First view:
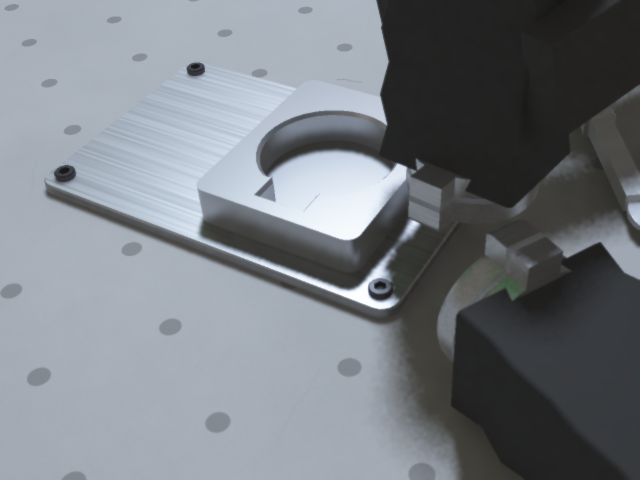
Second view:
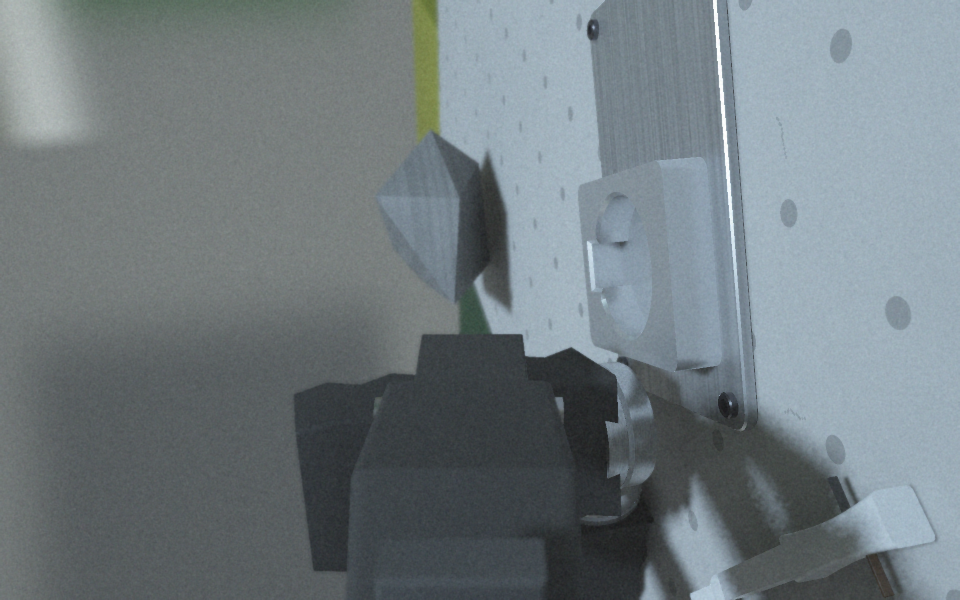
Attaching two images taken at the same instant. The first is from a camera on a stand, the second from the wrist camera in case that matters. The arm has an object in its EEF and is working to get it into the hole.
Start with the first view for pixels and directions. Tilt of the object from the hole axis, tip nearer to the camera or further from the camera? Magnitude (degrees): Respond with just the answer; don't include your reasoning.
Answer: nearer, 3°
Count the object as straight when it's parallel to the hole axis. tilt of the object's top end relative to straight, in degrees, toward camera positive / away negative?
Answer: -3°
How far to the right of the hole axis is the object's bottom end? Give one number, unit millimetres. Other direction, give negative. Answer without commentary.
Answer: 34
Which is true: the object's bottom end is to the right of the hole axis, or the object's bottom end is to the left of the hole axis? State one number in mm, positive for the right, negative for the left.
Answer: 34
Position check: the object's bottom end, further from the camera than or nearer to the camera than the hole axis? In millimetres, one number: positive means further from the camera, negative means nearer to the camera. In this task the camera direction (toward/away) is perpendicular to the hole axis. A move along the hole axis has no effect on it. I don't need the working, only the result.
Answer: -17
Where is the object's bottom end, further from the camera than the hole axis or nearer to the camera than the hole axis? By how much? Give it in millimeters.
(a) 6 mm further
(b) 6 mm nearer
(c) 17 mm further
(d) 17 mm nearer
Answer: d
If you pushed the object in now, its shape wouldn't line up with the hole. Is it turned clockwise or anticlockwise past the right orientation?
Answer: It's turned clockwise past it.
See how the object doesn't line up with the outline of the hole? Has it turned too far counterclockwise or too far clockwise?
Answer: clockwise
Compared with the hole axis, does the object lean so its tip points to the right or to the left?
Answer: left
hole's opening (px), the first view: (328, 150)
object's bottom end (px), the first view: (471, 185)
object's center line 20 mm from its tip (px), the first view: (478, 111)
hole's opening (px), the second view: (620, 266)
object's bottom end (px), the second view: (628, 421)
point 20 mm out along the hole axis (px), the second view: (542, 275)
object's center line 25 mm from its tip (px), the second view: (533, 438)
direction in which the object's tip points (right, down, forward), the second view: [0.96, -0.12, 0.24]
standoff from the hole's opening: 2 mm
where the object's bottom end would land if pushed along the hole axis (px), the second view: (635, 420)
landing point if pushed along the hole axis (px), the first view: (470, 191)
